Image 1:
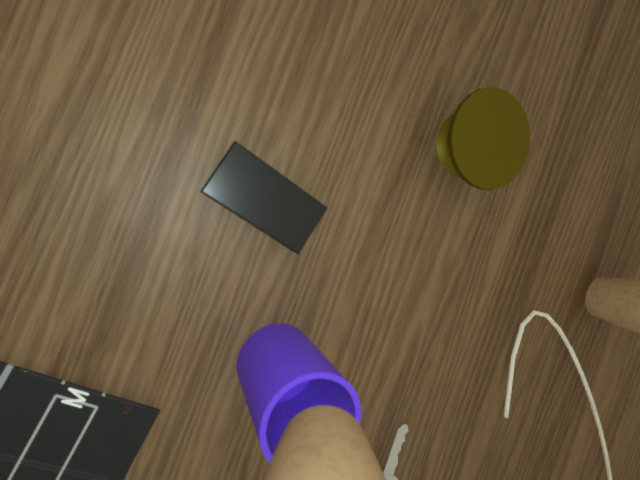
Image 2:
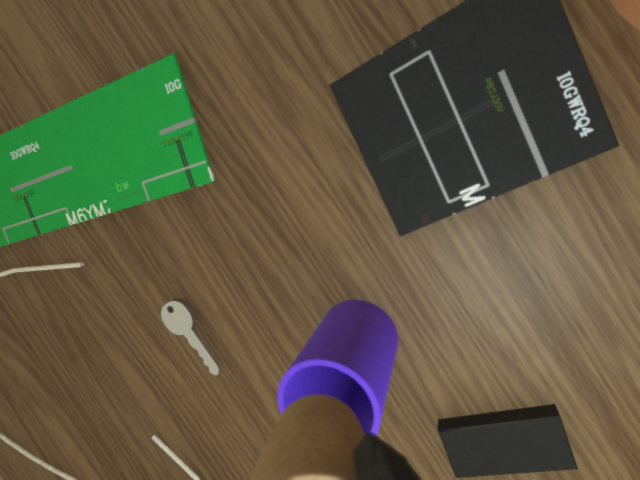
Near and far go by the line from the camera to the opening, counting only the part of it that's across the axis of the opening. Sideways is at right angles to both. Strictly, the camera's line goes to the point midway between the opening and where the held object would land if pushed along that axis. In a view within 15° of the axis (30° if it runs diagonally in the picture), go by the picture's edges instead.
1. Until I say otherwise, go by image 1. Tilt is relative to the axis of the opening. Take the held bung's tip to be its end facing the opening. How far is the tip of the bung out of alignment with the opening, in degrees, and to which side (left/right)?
15 degrees, right
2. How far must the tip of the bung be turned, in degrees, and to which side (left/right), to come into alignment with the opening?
15 degrees, left
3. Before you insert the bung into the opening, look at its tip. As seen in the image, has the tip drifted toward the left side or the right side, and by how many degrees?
The right side, 15 degrees
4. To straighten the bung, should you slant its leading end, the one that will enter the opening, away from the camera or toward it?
toward
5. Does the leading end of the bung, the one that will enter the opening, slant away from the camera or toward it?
away
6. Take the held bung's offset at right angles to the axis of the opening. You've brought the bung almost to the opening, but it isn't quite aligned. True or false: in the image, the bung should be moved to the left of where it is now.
False
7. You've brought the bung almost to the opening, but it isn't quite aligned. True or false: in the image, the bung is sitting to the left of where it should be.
True
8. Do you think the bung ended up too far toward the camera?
Yes
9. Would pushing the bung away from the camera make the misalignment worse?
No
